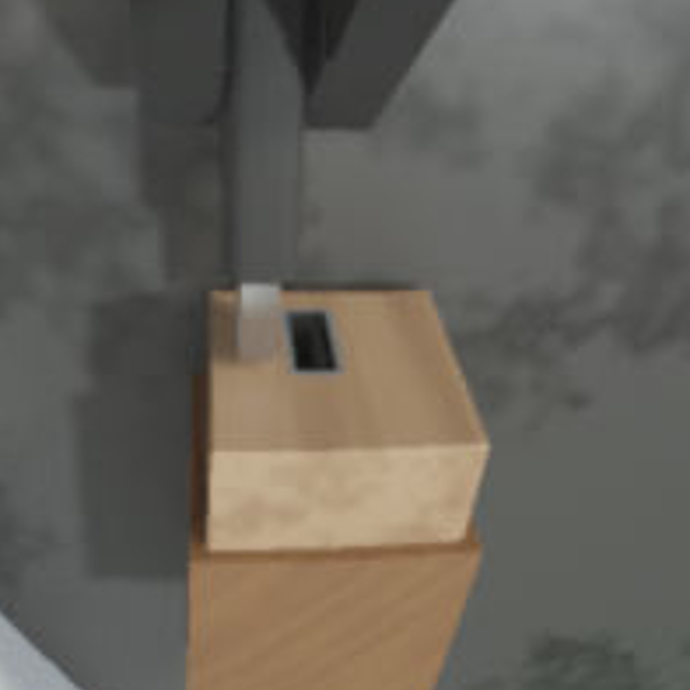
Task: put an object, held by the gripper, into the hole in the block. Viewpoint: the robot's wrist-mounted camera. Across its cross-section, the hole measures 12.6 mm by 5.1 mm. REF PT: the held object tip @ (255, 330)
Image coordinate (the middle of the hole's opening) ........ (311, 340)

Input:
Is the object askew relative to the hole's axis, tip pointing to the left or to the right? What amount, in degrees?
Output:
right, 1°

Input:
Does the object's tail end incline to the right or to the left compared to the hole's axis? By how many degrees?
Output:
left, 1°

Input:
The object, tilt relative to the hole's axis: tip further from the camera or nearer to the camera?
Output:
further

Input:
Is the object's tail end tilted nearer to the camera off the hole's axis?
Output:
yes

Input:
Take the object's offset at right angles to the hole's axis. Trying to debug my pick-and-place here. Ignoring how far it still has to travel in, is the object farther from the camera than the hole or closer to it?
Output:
Closer

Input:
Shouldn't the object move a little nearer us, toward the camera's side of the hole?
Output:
No
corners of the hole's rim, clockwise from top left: (286, 311), (325, 311), (337, 371), (295, 371)
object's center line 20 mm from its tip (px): (259, 187)
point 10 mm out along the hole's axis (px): (317, 272)
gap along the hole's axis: 1.8 mm
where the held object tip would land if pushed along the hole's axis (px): (254, 342)
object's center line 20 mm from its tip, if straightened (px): (264, 184)
